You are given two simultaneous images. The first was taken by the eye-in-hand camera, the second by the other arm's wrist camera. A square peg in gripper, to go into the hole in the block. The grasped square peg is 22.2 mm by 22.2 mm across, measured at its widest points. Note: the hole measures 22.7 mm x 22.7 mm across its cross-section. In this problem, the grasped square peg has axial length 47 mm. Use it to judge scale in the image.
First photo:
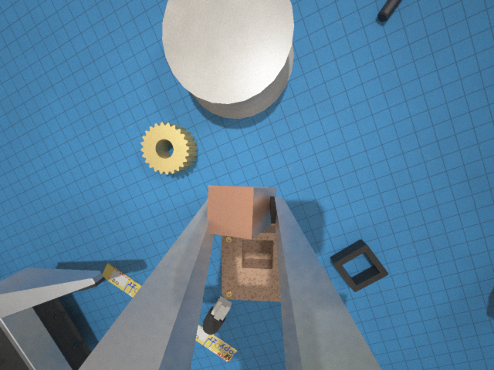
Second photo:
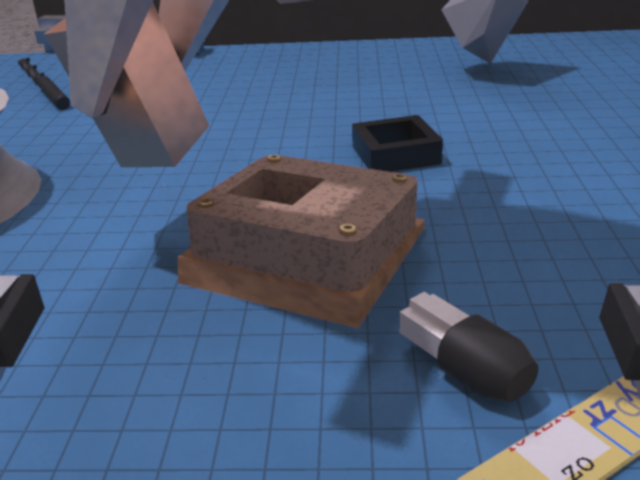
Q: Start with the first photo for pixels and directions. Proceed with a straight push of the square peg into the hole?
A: Not yet. Swing the square peg's back end 18 degrees to the right and 11 degrees further from the camera, pivoting on its tip. Shift the square peg 2.7 mm to the left and 40.5 mm further from the camera. Then guide it straight in.
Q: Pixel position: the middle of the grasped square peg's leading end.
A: (259, 203)
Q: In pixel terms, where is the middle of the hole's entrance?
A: (257, 254)
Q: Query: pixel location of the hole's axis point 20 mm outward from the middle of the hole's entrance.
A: (257, 270)
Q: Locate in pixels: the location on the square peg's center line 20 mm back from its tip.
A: (249, 206)
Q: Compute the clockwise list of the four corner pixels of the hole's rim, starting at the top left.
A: (242, 239), (273, 240), (272, 269), (242, 268)
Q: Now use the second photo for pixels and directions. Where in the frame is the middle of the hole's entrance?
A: (276, 185)
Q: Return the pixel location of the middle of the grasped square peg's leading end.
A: (165, 146)
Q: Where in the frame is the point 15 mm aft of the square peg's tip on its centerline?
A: (145, 106)
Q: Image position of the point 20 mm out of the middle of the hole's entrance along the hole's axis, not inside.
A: (273, 122)
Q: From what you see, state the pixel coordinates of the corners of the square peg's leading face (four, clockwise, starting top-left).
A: (157, 128), (209, 125), (175, 166), (120, 167)
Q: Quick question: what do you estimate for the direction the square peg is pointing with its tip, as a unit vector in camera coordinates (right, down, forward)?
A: [0.29, 0.74, 0.60]
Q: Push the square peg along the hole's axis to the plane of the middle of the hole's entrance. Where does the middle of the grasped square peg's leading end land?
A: (167, 167)
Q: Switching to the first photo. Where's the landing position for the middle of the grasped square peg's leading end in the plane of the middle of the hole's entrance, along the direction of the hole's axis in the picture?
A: (259, 200)
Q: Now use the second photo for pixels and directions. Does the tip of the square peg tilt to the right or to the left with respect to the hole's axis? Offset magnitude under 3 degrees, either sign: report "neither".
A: Right
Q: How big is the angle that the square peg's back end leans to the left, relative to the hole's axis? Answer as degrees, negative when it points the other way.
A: 18
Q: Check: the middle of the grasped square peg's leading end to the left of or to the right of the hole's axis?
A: Left
